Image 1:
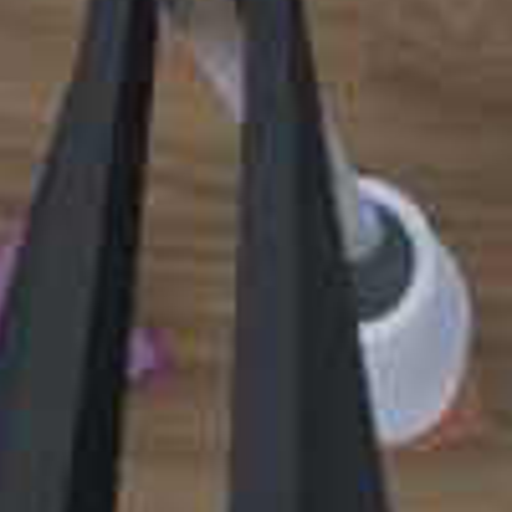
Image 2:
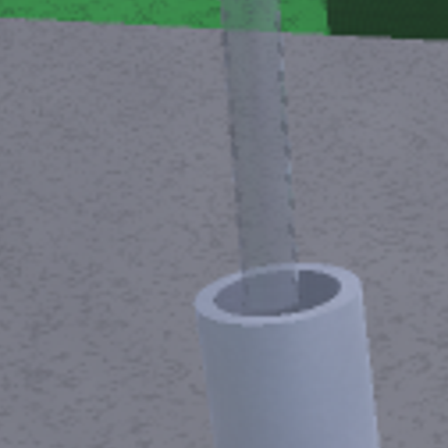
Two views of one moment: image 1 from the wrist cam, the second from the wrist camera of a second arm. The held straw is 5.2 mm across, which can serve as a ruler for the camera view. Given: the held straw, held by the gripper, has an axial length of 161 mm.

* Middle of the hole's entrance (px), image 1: (354,259)
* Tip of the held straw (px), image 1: (354,233)
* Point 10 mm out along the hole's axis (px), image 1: (351,247)
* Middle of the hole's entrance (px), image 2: (277,292)
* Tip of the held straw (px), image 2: (271,299)
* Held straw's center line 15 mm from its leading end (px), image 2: (260,145)
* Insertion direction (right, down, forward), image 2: [0.12, 0.94, 0.32]
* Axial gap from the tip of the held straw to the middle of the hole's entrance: 0 mm
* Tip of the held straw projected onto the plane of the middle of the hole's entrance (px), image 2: (271,302)
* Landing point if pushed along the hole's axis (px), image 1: (354,233)
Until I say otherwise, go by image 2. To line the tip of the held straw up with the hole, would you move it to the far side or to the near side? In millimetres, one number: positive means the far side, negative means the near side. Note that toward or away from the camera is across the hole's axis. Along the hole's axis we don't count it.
2
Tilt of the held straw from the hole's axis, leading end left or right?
Left
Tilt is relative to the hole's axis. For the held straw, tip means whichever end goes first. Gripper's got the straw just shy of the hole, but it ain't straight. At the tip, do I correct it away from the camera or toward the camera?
Toward
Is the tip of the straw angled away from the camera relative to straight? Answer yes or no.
yes
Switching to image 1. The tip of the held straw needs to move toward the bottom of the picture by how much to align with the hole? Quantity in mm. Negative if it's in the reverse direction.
2
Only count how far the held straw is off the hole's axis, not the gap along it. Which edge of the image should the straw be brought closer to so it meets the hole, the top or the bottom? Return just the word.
bottom
